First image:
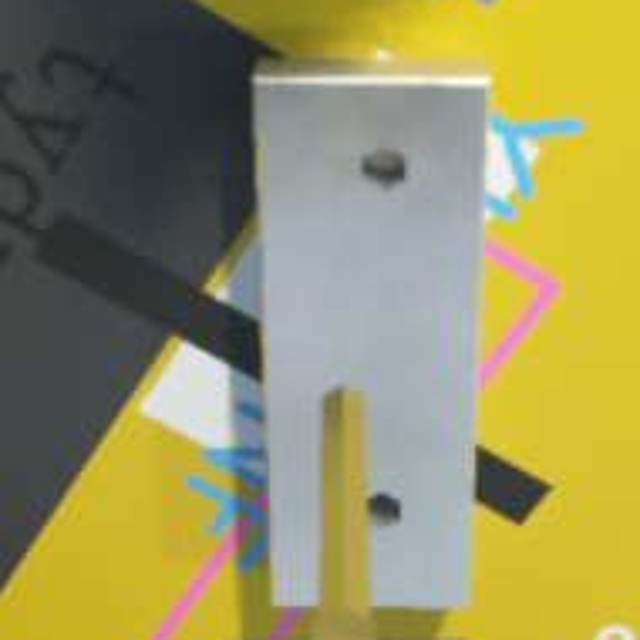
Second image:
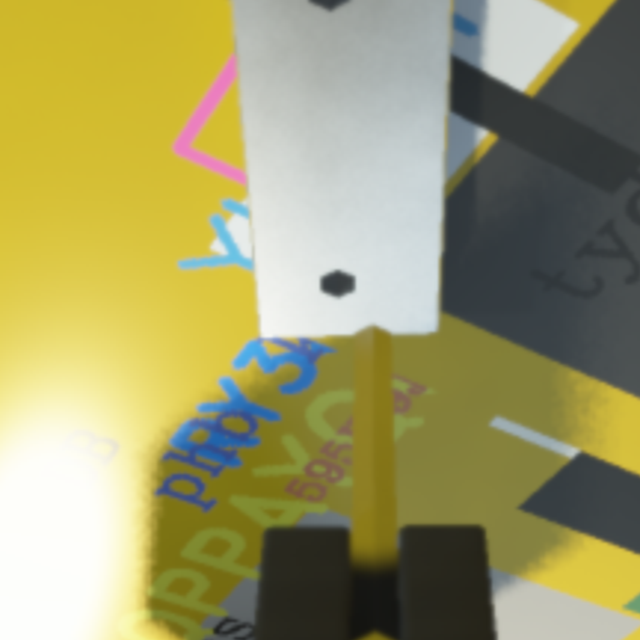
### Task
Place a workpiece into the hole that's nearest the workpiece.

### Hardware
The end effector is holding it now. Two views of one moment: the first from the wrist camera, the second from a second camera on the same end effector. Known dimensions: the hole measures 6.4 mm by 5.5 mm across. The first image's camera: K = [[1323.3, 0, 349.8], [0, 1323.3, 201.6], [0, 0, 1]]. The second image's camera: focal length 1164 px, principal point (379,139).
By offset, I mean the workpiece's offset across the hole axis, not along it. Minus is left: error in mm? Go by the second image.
4.7 mm
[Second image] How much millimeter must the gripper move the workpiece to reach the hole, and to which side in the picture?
4.7 mm to the left
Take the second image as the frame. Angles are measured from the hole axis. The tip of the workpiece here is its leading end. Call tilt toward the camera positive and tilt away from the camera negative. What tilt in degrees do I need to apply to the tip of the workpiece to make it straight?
+7°
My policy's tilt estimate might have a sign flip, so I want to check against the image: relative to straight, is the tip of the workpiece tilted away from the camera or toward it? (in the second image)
The tip is tilted away from the camera.
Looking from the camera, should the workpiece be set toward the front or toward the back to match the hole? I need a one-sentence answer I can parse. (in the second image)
It should be set toward the back.
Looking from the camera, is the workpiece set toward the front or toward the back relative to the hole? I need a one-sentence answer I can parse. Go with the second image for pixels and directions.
It is set toward the front.
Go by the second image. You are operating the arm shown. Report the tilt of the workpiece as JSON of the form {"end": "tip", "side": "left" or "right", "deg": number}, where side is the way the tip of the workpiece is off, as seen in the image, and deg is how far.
{"end": "tip", "side": "right", "deg": 2}
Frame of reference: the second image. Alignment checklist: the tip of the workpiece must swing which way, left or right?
left
